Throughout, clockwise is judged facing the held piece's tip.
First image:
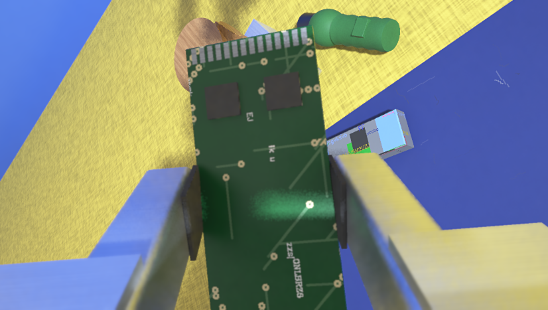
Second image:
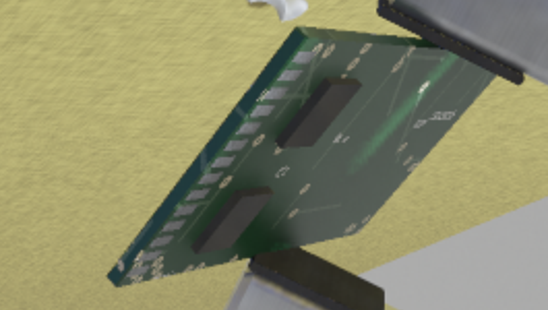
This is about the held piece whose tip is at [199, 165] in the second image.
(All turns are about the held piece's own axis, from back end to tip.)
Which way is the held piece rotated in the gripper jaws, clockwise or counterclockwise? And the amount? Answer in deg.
Clockwise, 14°
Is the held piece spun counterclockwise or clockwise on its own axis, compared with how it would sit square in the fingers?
Clockwise
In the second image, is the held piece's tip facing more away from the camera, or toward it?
Toward
